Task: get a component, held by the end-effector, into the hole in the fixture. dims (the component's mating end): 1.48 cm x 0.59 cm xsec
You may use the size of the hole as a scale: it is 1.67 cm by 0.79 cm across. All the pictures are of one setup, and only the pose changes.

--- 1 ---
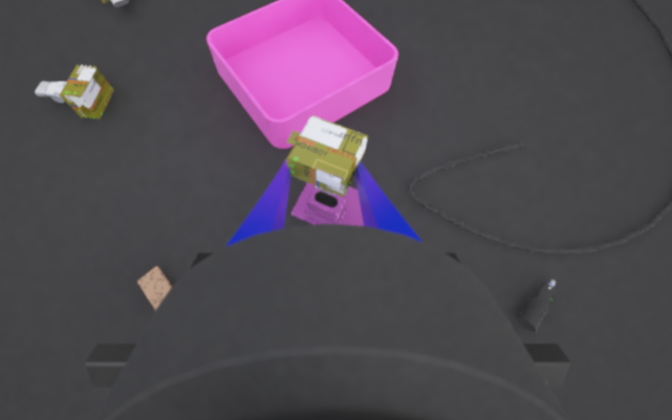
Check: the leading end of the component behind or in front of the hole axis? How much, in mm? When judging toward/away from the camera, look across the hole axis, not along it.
behind, 0.1 mm

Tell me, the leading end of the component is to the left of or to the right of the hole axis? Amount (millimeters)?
left, 0.3 mm

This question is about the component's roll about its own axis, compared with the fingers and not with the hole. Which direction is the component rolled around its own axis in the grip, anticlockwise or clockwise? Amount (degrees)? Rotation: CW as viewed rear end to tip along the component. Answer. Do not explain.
clockwise, 24°
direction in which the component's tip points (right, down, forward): [0.00, 0.50, 0.86]

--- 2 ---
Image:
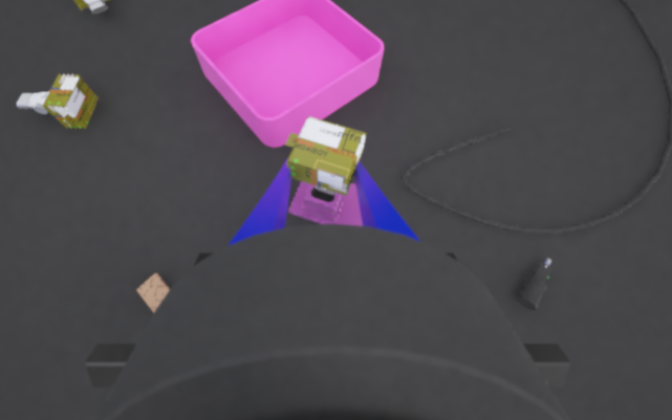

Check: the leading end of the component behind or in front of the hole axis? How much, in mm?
in front, 3.0 mm

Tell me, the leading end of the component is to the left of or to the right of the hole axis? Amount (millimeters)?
right, 2.2 mm

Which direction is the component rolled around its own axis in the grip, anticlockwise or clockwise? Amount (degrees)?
clockwise, 20°
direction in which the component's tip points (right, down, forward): [0.01, 0.50, 0.86]

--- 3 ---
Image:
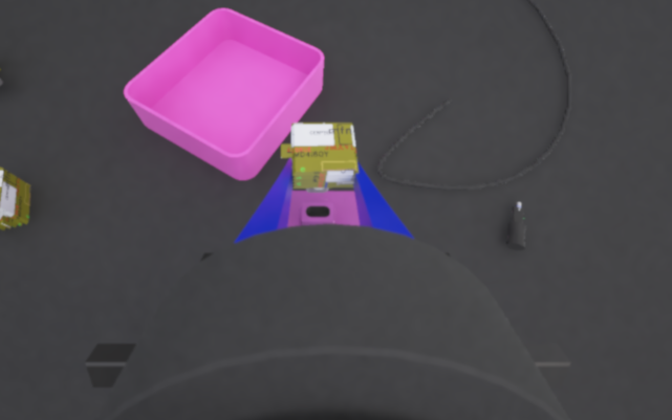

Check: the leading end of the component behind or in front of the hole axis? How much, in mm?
behind, 5.4 mm

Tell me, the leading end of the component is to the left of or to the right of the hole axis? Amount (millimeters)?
left, 1.7 mm

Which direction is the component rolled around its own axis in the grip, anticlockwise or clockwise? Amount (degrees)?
anticlockwise, 4°
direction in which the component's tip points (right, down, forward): [-0.08, 0.51, 0.86]

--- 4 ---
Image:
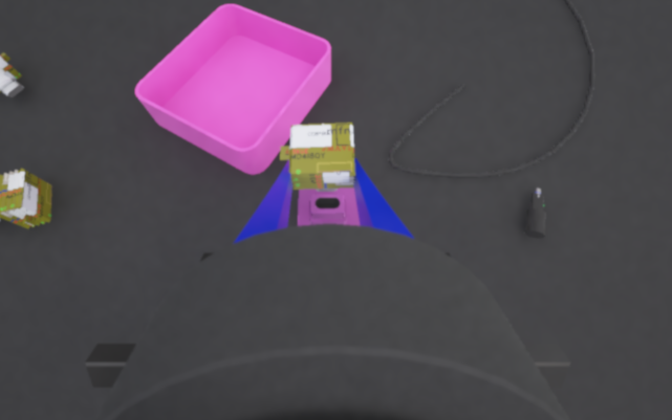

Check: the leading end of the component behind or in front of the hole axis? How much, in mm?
behind, 2.4 mm

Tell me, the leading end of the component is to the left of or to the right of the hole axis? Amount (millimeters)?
0.0 mm

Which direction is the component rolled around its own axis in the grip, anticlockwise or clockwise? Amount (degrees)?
0°
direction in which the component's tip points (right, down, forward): [0.07, 0.48, 0.87]

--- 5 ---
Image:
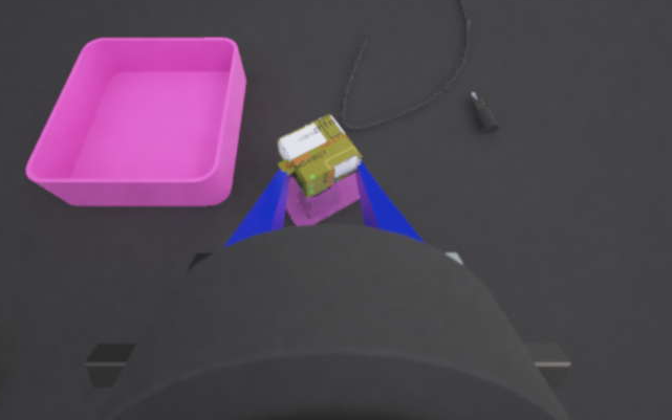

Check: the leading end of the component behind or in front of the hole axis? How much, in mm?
in front, 0.9 mm

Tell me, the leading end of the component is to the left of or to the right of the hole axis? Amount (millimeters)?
left, 0.2 mm

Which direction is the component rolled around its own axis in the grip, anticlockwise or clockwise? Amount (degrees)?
anticlockwise, 31°
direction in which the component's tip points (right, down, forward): [0.00, 0.50, 0.86]

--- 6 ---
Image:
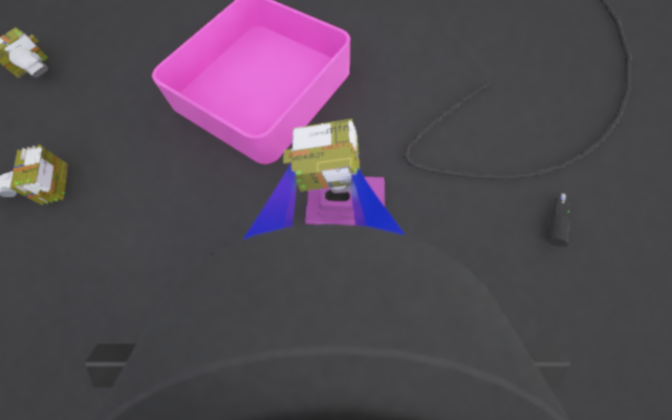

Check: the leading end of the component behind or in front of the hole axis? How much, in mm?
in front, 0.2 mm

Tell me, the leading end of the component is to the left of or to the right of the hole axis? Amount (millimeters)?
right, 3.7 mm

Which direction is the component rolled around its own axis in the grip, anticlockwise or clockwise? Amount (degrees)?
0°
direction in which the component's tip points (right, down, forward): [0.27, 0.49, 0.83]

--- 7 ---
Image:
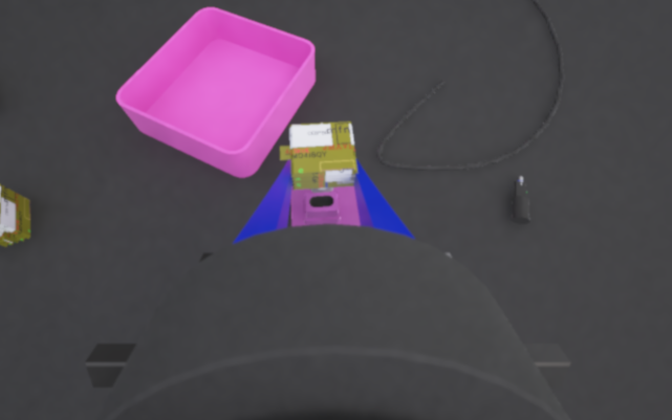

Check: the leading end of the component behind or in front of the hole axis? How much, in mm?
0.0 mm

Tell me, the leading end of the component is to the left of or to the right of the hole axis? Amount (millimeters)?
0.0 mm

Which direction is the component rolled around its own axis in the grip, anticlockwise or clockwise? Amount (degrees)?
anticlockwise, 4°
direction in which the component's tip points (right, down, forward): [0.00, 0.50, 0.86]

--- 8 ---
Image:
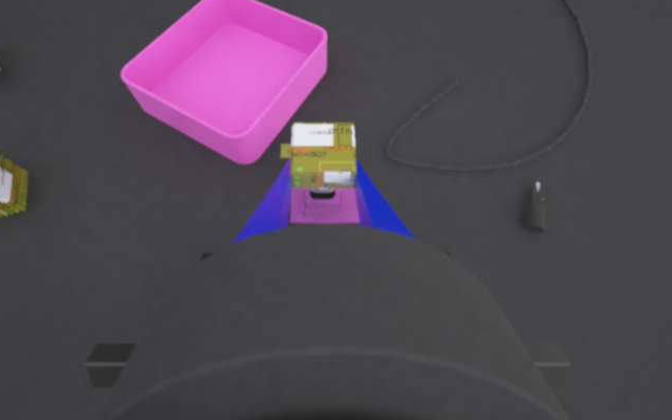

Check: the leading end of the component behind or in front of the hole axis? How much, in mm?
0.0 mm

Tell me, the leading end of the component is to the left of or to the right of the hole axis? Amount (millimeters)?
0.0 mm

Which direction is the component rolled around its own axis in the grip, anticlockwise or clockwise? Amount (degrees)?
0°
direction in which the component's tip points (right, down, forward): [0.00, 0.50, 0.86]
